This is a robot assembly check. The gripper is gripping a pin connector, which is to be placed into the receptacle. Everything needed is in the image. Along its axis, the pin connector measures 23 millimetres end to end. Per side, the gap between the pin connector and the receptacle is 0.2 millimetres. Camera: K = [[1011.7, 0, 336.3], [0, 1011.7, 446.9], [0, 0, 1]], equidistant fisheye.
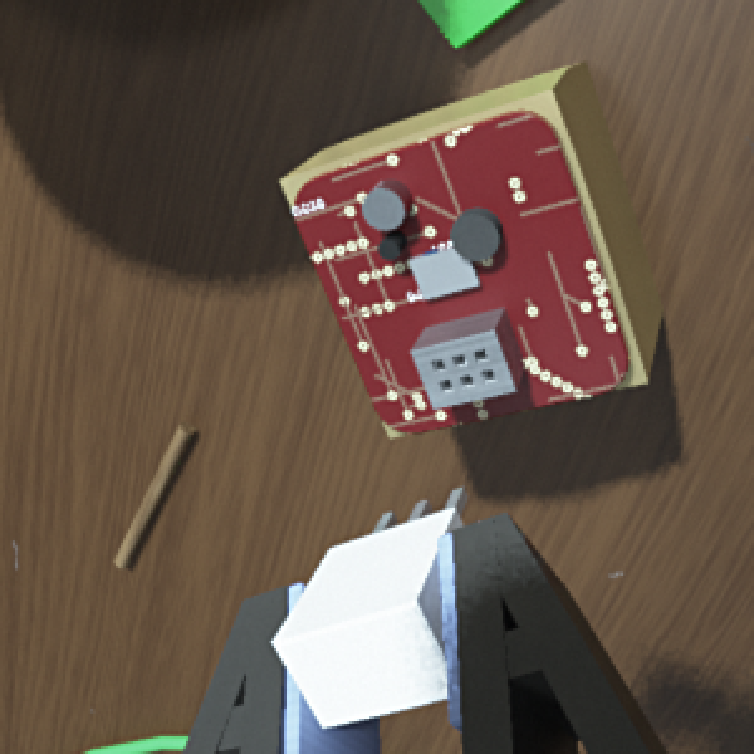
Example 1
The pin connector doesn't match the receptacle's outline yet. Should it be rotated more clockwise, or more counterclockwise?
It should be rotated more clockwise.

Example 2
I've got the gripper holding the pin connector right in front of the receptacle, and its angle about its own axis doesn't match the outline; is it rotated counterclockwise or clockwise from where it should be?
It's rotated 6° counterclockwise from where it should be.

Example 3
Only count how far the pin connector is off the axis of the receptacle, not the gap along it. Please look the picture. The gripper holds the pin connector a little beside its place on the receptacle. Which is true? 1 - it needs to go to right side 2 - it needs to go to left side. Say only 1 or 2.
2

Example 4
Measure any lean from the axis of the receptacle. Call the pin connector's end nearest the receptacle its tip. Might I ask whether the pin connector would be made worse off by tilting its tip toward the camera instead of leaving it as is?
No

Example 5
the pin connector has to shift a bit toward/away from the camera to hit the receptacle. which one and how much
away, 19.7 mm

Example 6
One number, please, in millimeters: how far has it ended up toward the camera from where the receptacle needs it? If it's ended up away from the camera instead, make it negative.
+19.7 mm
